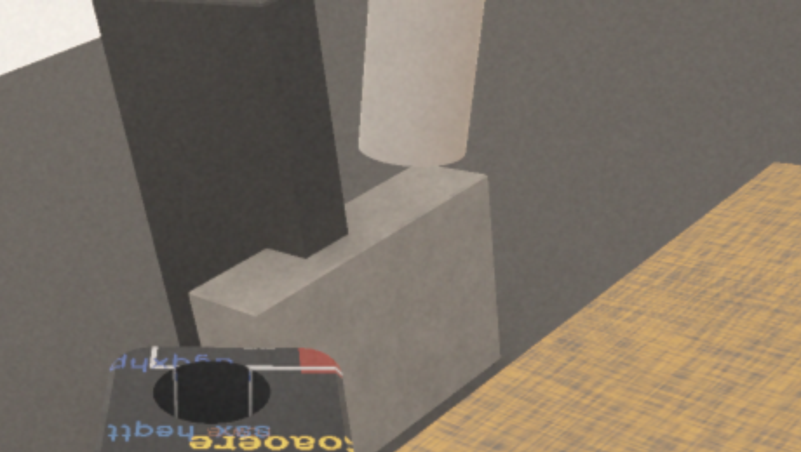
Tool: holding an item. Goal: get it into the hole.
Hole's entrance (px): [211, 390]
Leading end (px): [411, 148]
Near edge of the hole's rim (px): [205, 423]

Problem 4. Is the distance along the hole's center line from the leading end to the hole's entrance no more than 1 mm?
No
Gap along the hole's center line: 21.3 mm
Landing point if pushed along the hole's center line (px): [395, 309]

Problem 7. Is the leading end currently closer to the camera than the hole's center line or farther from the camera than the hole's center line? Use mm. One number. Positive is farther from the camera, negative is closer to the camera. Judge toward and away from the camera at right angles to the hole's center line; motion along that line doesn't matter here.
21.2

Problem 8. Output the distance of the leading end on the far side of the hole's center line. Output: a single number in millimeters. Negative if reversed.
21.2

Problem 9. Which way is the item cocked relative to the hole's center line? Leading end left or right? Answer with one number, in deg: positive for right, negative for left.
-0.1
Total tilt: 1.3°
